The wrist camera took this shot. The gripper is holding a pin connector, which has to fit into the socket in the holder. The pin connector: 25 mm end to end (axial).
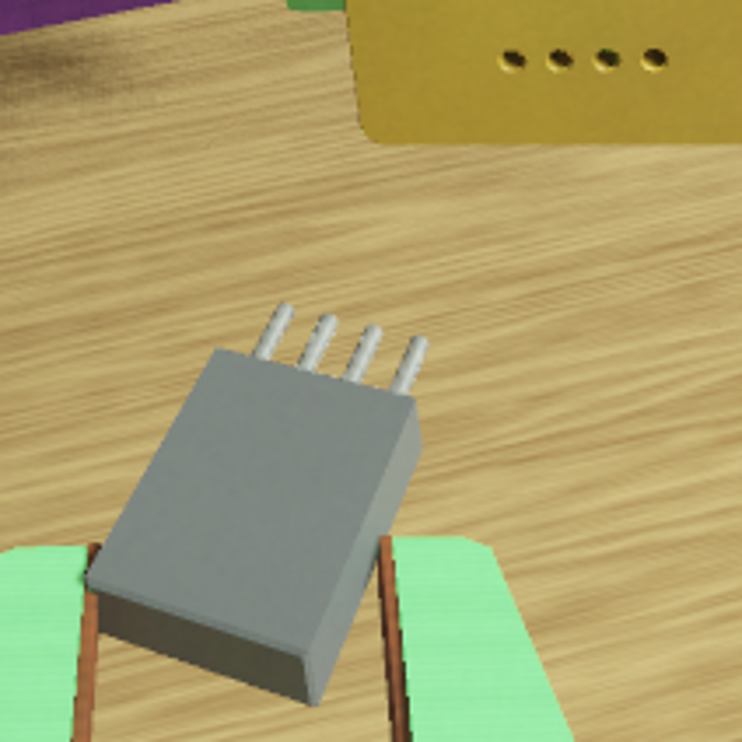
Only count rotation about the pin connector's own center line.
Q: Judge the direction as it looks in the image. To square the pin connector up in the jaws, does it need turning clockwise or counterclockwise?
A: clockwise
